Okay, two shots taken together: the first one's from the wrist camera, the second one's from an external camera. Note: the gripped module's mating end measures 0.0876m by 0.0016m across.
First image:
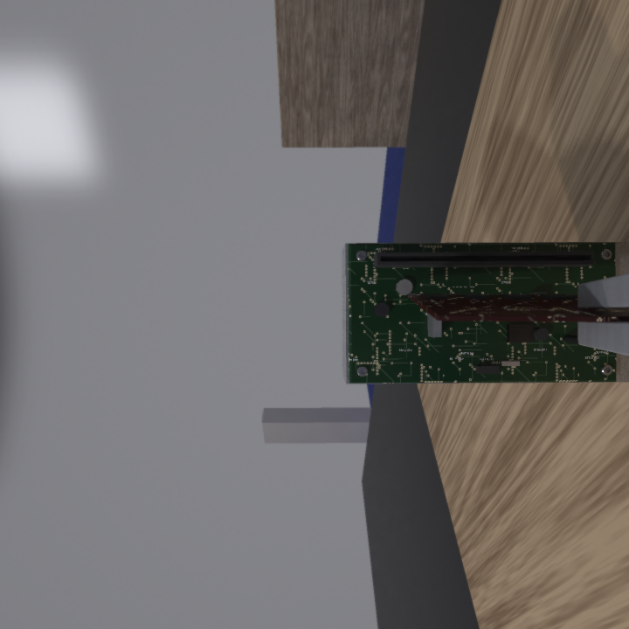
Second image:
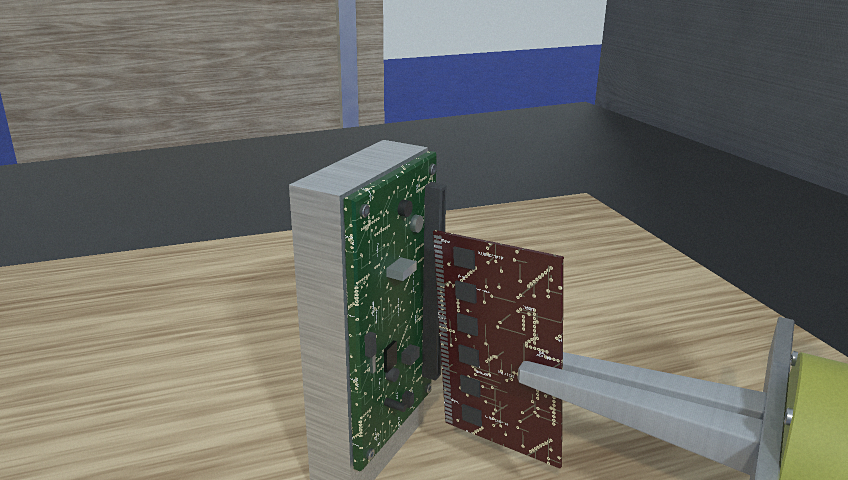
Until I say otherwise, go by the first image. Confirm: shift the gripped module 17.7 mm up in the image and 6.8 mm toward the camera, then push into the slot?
No. Tilt the gripped module's tail end 8° up in the image and 7° away from the camera, pivoting on its leading end. Then make that move, and guide it straight in.
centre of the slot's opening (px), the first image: (485, 258)
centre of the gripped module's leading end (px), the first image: (520, 295)
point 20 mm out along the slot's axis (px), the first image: (510, 250)
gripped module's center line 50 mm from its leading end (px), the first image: (602, 316)
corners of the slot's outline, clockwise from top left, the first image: (384, 256), (587, 255), (587, 260), (384, 261)
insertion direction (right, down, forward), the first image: [0.00, 0.00, 1.00]
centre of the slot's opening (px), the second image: (441, 288)
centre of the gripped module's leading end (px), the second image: (440, 331)
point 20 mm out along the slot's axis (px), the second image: (484, 299)
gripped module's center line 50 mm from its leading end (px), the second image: (551, 365)
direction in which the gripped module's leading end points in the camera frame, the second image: [-0.79, -0.17, 0.58]
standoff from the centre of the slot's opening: 8.1 mm
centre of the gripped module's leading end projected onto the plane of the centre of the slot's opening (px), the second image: (422, 326)
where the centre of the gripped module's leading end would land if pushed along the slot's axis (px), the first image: (510, 296)
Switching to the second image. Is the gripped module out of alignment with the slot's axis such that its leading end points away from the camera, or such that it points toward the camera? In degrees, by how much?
away, 11°
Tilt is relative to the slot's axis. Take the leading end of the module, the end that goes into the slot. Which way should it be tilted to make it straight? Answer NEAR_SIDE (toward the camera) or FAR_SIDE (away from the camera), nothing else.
NEAR_SIDE
